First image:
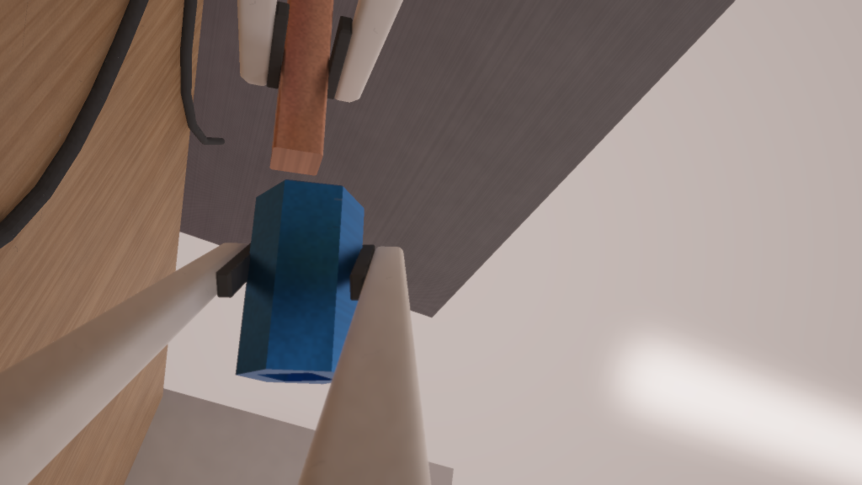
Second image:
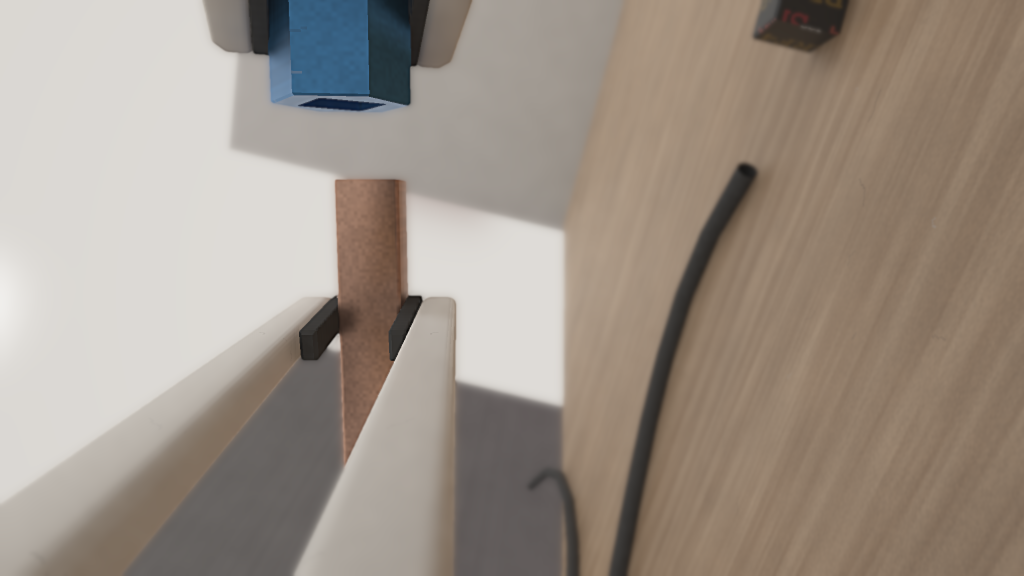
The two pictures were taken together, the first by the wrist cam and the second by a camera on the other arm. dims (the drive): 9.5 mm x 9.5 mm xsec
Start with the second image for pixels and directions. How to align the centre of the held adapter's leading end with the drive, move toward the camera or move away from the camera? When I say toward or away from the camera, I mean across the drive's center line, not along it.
away
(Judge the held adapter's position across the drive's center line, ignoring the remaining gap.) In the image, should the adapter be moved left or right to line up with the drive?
Right
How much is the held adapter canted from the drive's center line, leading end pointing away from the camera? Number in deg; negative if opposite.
0
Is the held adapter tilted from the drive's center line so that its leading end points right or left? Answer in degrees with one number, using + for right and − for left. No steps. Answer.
0
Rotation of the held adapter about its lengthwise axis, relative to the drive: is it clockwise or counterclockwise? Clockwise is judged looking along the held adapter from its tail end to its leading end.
counterclockwise
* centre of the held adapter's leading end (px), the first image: (311, 201)
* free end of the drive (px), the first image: (295, 162)
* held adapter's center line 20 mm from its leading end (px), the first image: (302, 305)
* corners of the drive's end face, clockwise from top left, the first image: (273, 146), (323, 154), (316, 175), (269, 169)
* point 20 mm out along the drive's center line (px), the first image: (287, 256)
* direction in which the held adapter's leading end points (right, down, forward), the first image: [0.01, -0.94, 0.34]
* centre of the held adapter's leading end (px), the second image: (341, 105)
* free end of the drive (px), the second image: (371, 179)
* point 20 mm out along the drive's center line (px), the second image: (368, 43)
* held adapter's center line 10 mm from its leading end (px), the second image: (339, 32)
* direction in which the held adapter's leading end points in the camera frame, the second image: [-0.01, 0.99, 0.13]
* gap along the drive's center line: 10.4 mm
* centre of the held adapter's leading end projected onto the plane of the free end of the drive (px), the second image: (343, 178)
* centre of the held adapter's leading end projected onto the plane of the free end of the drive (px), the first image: (315, 152)
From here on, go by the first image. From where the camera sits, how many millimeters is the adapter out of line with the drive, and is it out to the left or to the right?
3.5 mm, to the right
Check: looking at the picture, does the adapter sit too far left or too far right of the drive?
Too far right
